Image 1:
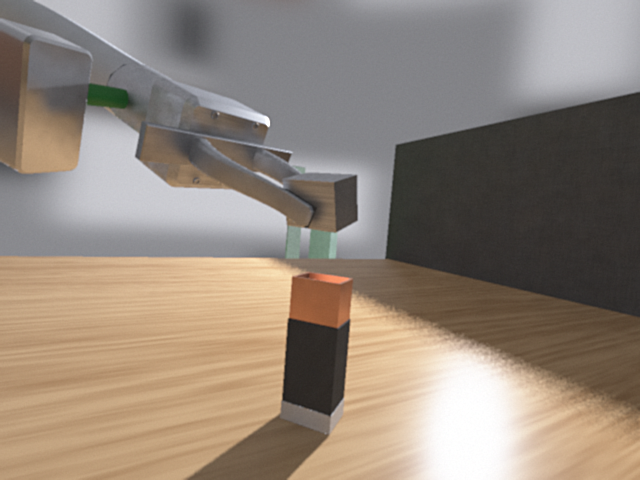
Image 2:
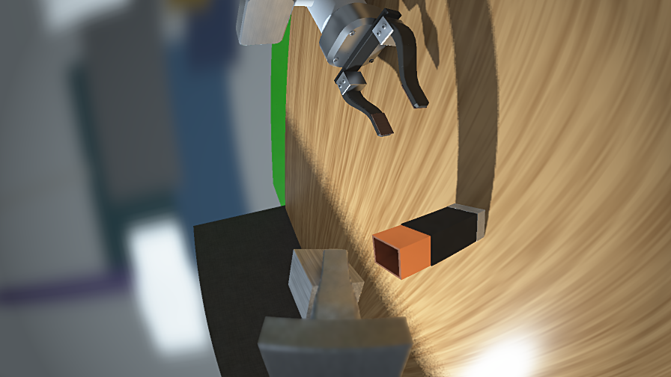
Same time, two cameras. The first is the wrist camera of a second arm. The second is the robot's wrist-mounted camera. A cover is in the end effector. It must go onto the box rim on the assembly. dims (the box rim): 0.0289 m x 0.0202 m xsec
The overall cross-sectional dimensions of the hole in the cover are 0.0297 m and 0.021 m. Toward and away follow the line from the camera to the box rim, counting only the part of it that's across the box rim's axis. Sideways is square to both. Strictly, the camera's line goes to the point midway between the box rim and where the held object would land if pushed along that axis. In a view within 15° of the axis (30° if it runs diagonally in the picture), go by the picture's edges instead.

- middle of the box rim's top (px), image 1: (323, 277)
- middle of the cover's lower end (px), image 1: (322, 223)
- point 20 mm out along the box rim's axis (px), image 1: (325, 242)
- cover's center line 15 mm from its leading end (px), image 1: (321, 197)
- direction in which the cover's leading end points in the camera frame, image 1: [0.05, 0.94, 0.34]
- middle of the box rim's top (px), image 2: (386, 256)
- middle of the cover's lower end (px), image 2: (345, 282)
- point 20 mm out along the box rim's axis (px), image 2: (357, 267)
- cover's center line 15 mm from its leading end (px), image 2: (319, 284)
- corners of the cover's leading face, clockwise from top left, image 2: (337, 248), (365, 281), (353, 317), (330, 282)
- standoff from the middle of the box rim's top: 30 mm
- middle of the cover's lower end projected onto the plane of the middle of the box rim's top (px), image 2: (390, 264)
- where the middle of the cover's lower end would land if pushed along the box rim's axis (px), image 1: (318, 275)
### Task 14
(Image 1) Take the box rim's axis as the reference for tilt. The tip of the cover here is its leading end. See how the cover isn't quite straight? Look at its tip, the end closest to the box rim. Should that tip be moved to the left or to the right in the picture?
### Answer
Left
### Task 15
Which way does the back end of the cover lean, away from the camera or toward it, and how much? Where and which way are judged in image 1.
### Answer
Toward the camera, 15 degrees.
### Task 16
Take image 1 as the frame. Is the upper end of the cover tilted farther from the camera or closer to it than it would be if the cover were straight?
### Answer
closer
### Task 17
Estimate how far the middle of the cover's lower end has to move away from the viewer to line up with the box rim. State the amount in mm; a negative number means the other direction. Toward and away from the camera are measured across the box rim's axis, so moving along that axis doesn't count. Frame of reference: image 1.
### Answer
-5
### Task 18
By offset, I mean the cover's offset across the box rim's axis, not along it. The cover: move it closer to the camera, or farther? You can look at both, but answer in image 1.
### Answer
Closer
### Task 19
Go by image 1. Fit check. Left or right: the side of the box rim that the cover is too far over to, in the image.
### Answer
Left
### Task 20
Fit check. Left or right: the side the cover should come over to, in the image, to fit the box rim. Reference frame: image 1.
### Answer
Right
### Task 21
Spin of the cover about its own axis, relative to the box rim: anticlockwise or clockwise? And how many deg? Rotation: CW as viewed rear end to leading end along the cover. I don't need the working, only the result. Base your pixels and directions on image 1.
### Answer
10 deg clockwise
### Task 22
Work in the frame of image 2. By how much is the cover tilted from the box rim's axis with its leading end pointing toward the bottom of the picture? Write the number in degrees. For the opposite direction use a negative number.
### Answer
14
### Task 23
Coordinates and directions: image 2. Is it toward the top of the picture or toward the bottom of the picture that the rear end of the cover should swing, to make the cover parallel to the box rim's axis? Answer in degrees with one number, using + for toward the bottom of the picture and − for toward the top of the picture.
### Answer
14
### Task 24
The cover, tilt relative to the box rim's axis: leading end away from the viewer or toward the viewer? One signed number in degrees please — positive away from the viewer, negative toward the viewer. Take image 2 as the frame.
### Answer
10
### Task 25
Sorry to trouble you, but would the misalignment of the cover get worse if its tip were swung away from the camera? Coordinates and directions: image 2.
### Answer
Yes
